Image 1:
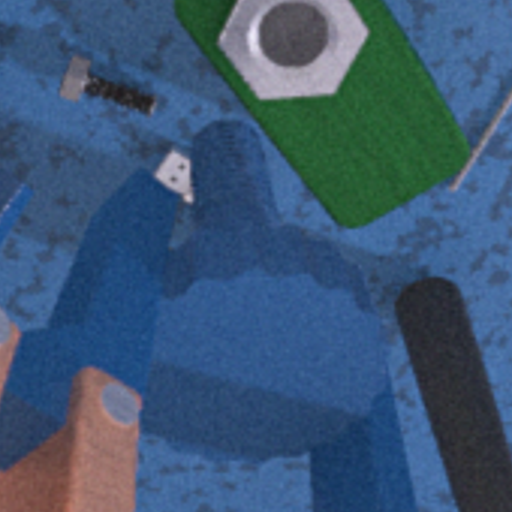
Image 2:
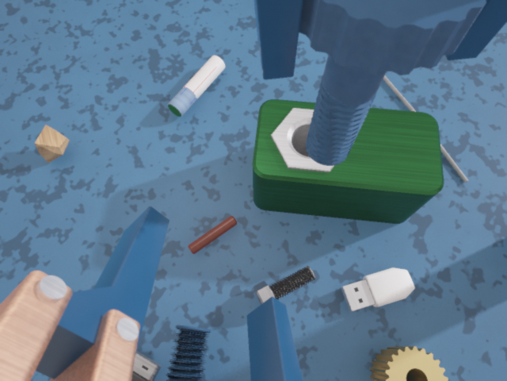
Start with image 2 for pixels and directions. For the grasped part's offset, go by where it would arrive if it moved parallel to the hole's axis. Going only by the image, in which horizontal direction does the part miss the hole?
Rightward
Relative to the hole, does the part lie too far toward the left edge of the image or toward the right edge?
It lies too far toward the right edge.
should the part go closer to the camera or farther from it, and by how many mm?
farther from the camera, 19.7 mm
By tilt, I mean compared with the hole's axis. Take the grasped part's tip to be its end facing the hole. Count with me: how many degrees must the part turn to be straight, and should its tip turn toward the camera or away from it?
3.9 degrees, away from the camera.
